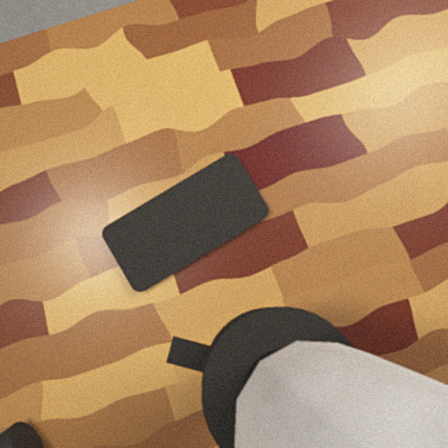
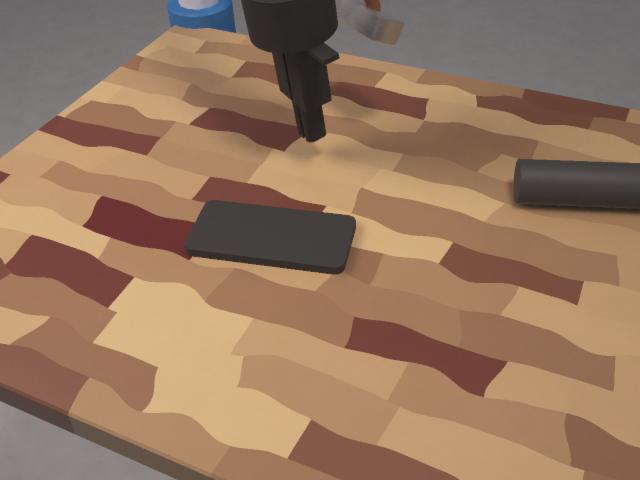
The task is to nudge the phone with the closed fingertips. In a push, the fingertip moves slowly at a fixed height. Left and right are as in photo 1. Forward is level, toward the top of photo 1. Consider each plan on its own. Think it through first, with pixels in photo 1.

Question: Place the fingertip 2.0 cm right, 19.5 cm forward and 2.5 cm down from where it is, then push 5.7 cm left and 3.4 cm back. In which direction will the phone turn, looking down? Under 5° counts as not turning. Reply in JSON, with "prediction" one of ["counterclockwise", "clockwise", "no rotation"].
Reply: Center of mass: (185, 222)
Path: (270, 140) to (210, 176)
Looking along the push, its line passes 2.6 cm right of the center of mass.
Pushing on the right turns it counterclockwise.
Answer: {"prediction": "counterclockwise"}

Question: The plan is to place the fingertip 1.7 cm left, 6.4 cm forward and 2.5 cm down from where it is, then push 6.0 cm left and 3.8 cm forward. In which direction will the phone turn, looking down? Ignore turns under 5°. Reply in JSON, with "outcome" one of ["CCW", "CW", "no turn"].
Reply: Center of mass: (185, 222)
Path: (232, 279) to (167, 239)
Looking along the push, its line passes 2.3 cm left of the center of mass.
Pushing on the left turns it clockwise.
Answer: {"outcome": "CW"}

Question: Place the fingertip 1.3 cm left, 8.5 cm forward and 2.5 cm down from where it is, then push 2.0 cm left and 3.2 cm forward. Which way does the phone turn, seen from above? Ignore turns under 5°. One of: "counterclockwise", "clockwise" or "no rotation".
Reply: Center of mass: (185, 222)
Path: (236, 257) to (215, 222)
Looking along the push, its line passes 2.3 cm right of the center of mass.
Pushing on the right turns it counterclockwise.
Answer: counterclockwise
